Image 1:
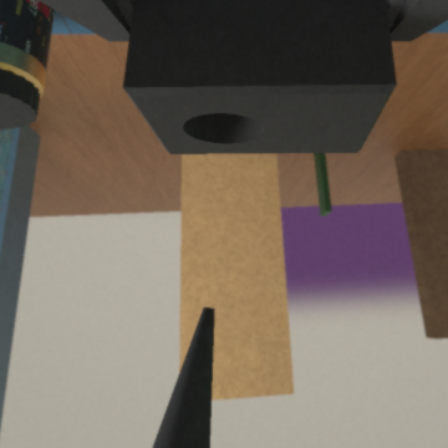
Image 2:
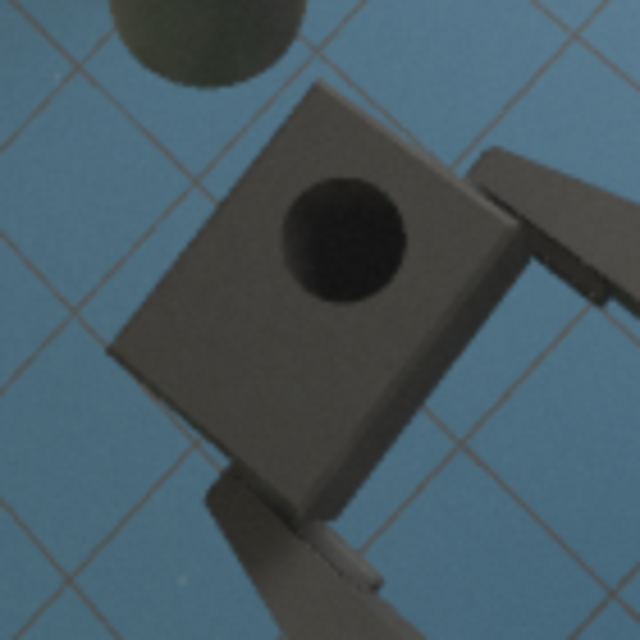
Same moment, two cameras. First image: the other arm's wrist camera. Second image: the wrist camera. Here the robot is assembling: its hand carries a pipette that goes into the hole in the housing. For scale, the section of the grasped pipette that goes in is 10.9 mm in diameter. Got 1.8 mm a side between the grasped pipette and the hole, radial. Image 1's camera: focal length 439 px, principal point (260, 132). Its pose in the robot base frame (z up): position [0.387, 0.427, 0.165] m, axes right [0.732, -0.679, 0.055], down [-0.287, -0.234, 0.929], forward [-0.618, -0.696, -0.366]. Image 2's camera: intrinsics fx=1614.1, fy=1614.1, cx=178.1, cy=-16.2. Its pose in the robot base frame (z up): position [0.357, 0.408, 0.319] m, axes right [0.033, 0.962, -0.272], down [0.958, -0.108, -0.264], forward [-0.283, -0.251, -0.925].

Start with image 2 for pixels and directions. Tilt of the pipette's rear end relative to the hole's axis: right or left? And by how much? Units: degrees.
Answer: right, 13°
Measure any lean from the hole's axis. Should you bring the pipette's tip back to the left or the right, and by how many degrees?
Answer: The right, 13°
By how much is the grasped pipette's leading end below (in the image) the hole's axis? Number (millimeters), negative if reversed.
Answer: -11.9
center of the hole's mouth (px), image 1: (223, 129)
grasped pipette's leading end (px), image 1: (209, 308)
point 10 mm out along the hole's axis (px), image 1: (221, 183)
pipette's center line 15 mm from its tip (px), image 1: (191, 401)
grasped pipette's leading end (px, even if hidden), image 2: (207, 77)
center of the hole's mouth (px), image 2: (342, 239)
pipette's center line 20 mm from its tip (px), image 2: (207, 19)
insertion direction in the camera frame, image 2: [0.23, 0.31, 0.92]
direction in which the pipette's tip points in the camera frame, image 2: [0.01, 0.31, 0.95]
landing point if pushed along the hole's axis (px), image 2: (262, 142)
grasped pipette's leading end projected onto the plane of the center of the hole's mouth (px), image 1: (215, 155)
